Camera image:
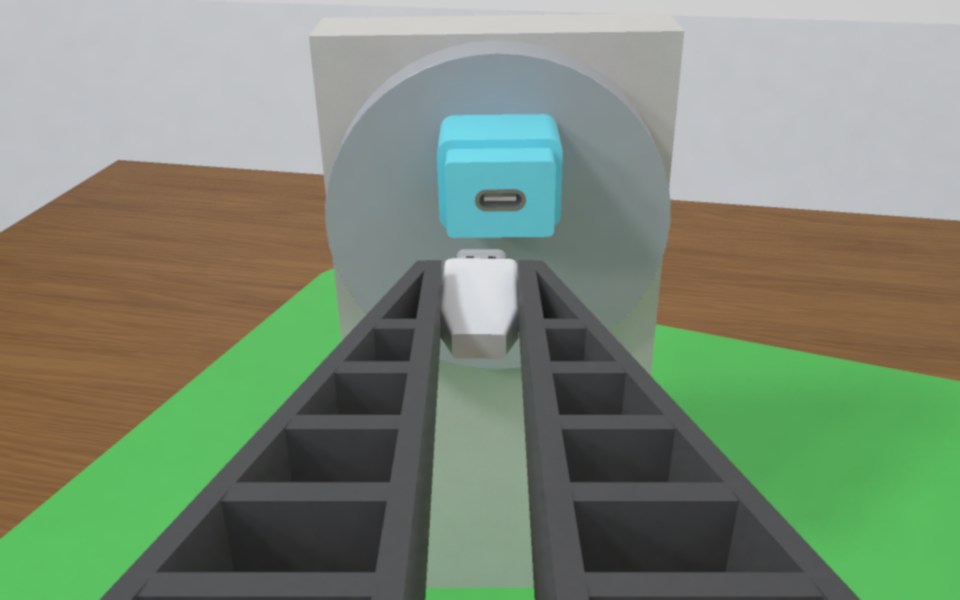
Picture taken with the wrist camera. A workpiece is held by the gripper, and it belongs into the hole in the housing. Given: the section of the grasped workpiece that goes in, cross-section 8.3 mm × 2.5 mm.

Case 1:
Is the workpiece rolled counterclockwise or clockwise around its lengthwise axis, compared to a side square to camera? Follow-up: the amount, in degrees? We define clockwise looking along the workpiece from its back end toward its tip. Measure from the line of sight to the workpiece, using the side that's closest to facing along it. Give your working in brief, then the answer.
Across its tip, its midline runs from (457,255) to (505,255)
Square to the camera, that would run from (457,254) to (505,256)
So it's rolled about 1° counterclockwise
So: 1 degree counterclockwise
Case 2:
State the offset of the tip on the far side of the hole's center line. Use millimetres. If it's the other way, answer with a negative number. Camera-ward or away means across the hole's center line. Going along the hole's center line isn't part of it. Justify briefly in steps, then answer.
Tip at (481,255), hole at (500,200)
Gap along the axis ≈ 37.6 mm
Pushed straight in, it lands at (481,174)
Its miss has a component of 26.5 px to the near side
Scale that way ≈ 4.46 px/mm
Offset = 26.5 / 4.46 = 5.9 mm
So: -5.9
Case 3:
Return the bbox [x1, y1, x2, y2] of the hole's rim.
[479, 193, 521, 207]
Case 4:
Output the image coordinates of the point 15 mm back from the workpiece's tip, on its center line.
(480,298)
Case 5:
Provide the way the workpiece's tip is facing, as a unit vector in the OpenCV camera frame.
[0.01, -0.49, 0.87]
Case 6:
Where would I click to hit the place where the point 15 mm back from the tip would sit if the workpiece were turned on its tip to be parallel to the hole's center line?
(481,298)
